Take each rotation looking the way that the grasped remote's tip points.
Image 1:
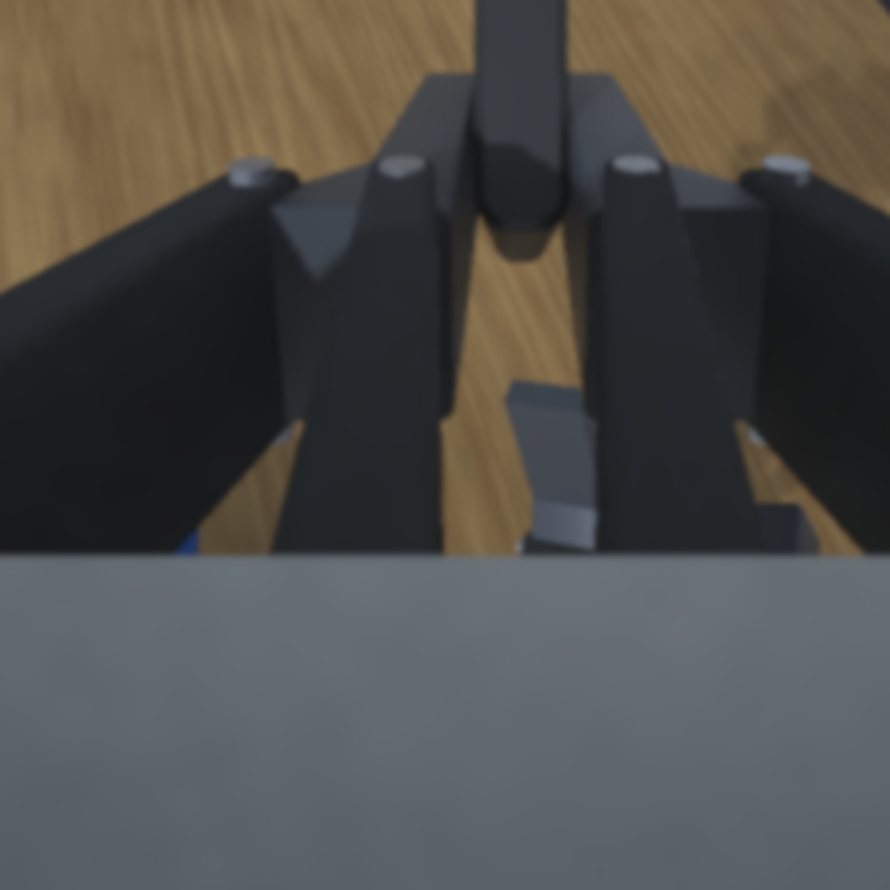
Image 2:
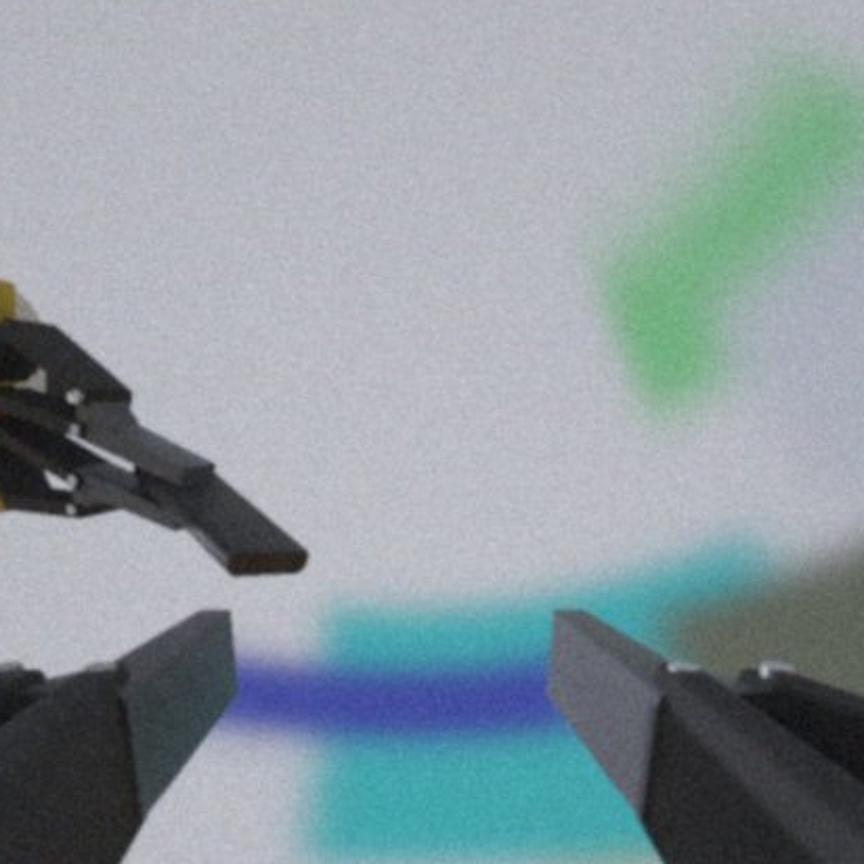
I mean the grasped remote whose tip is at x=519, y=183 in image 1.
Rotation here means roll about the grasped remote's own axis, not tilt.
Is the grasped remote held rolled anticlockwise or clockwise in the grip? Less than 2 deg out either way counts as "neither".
neither
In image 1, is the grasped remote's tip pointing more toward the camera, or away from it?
Away
